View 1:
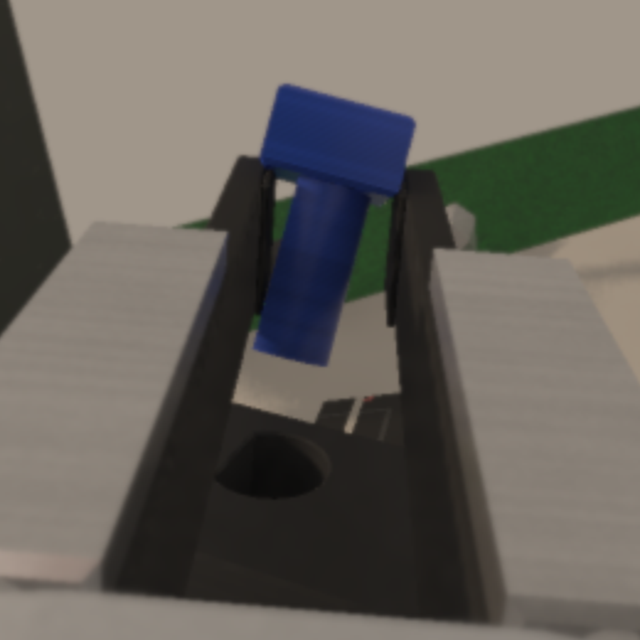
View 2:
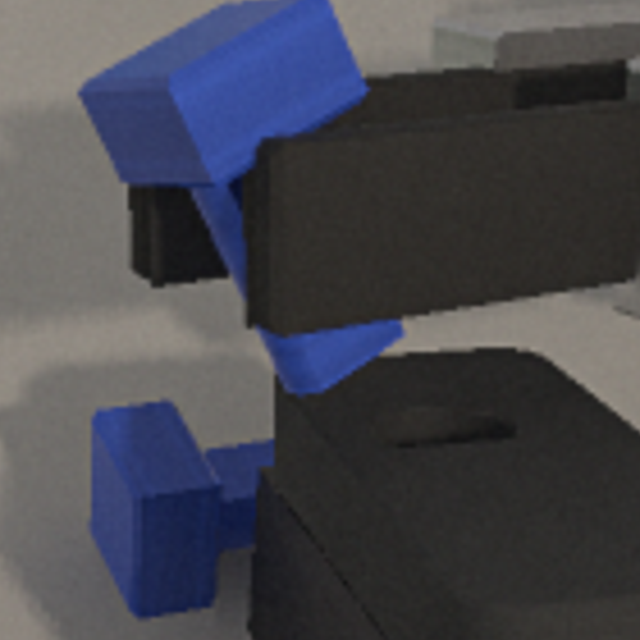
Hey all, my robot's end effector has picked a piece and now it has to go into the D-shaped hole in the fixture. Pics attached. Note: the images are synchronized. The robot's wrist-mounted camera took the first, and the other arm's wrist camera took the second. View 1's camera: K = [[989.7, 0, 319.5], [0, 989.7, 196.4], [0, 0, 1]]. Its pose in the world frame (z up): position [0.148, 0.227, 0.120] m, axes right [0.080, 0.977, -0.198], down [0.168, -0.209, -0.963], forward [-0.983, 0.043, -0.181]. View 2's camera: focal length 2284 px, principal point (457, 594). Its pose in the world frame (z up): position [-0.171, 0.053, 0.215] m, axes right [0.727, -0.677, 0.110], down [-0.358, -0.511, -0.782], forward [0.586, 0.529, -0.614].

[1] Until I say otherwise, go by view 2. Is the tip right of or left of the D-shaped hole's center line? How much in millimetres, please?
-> 12.1 mm left

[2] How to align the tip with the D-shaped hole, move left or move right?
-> Right

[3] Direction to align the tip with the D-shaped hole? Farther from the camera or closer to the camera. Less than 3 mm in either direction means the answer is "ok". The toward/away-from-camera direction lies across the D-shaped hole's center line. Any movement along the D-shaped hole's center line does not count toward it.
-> Farther

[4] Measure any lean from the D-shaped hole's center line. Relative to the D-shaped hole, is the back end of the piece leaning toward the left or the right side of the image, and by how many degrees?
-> Toward the left side, 23 degrees

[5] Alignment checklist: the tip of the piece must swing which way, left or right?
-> left

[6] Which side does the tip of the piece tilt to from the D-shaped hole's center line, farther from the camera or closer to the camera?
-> Farther

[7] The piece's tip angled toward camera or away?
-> away

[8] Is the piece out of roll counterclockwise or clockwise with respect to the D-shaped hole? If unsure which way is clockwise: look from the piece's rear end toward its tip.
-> Counterclockwise
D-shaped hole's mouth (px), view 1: (268, 462)
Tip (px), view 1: (280, 353)
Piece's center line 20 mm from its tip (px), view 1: (311, 236)
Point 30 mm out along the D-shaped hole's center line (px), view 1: (281, 281)
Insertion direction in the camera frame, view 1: [-0.07, 0.95, 0.29]
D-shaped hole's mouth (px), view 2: (441, 428)
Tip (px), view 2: (344, 360)
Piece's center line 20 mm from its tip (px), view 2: (276, 211)
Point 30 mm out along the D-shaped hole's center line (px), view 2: (446, 192)
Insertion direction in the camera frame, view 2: [-0.02, 0.93, 0.37]
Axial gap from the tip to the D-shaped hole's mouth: 11.3 mm
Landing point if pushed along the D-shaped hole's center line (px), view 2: (344, 449)
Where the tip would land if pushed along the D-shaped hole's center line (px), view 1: (276, 414)

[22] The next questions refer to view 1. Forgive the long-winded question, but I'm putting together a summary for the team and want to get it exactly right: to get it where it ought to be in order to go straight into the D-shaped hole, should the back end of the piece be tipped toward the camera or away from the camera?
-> Toward
